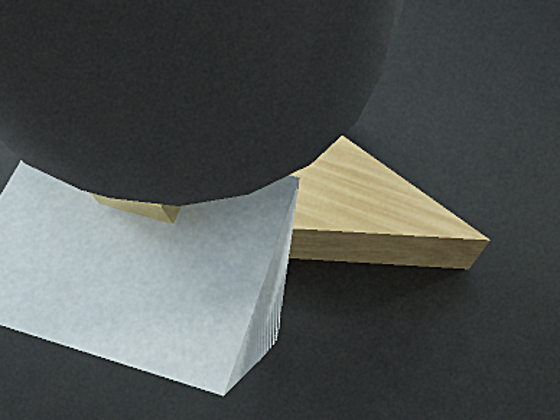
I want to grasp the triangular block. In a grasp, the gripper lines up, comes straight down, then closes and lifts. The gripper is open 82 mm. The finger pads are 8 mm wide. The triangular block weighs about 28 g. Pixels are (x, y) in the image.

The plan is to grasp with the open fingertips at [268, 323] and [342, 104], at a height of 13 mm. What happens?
It's held firmly, and lifts cleanly.
